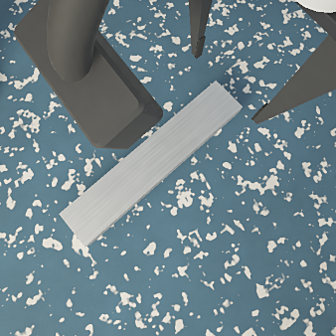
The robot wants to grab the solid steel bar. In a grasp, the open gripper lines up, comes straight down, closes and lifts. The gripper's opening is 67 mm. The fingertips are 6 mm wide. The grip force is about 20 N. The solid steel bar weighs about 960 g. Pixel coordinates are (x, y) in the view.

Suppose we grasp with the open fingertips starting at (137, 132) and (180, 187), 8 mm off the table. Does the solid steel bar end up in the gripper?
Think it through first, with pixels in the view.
Way in: clear.
The fingers overlap it by 9 mm from their tips.
Width at the pads: 36 mm
Once gripped, the pads press on it head-on.
Weight: about 960 g
Center of mass: (155, 159), 3 mm horizontally from the middle of where it's gripped
The pads can hold that.
Answer: Yes
